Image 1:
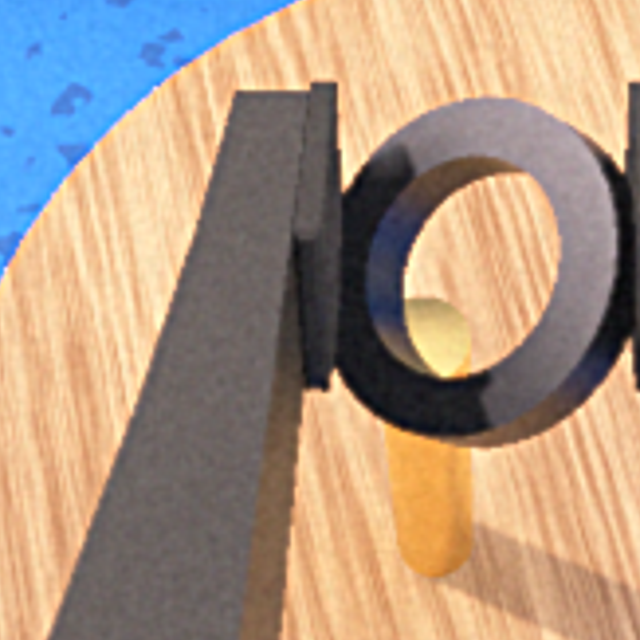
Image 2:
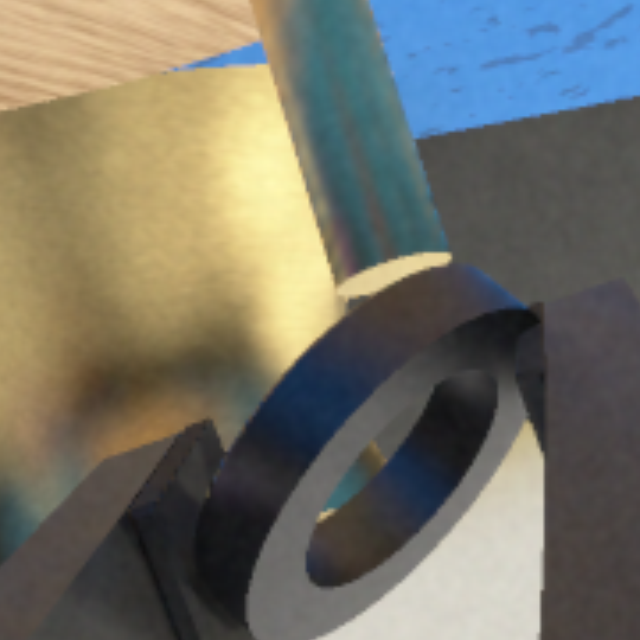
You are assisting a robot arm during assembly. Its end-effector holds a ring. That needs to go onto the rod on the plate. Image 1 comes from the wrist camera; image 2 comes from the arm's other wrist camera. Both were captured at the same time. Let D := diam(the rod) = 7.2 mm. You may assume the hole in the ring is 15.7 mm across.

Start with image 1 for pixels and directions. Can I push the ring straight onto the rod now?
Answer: Not yet. Swing the ring's tail end 32° right and 11° farther from the camera, pivoting on its leading end. Shift the ring 5 mm left. Then guide it straight on.
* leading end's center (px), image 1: (495, 280)
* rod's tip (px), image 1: (421, 338)
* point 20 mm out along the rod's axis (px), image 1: (413, 206)
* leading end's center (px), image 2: (349, 430)
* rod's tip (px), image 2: (394, 274)
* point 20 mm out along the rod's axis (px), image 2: (496, 602)
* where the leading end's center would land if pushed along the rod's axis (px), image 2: (313, 306)
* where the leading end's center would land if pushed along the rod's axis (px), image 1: (495, 328)
